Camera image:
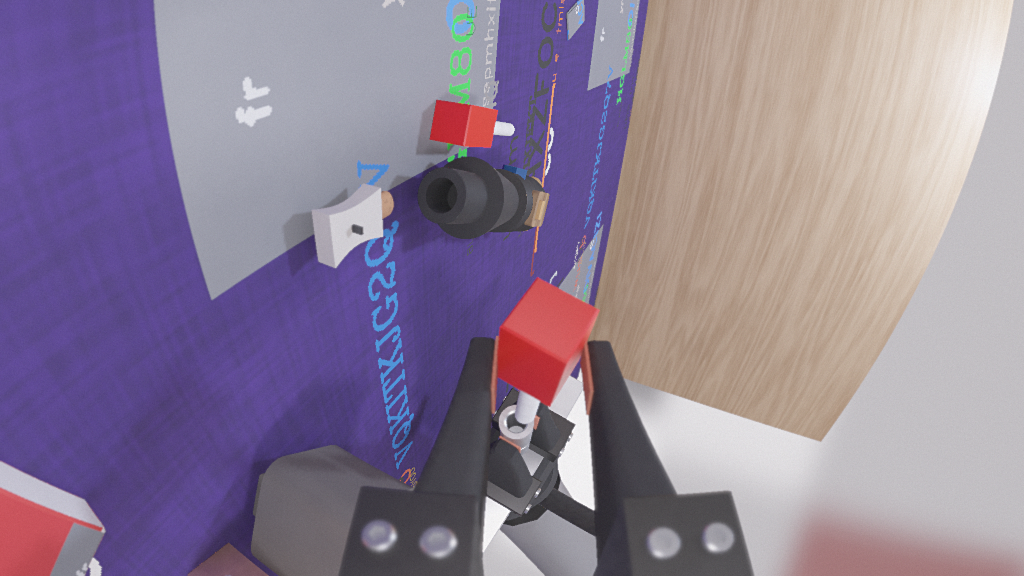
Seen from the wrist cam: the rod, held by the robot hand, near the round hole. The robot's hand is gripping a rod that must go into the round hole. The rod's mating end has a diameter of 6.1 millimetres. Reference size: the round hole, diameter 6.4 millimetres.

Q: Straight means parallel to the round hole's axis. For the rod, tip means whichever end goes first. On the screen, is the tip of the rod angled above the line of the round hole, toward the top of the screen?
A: No
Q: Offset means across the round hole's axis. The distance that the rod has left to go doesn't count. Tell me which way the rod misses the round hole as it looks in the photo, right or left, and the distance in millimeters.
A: Right, 2.5 millimeters
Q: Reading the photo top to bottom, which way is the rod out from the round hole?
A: Toward the top
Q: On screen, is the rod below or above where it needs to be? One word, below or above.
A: above
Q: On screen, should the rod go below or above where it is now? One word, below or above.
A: below
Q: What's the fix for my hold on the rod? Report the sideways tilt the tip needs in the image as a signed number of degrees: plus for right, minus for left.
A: 5°
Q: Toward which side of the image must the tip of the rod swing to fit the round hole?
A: Right
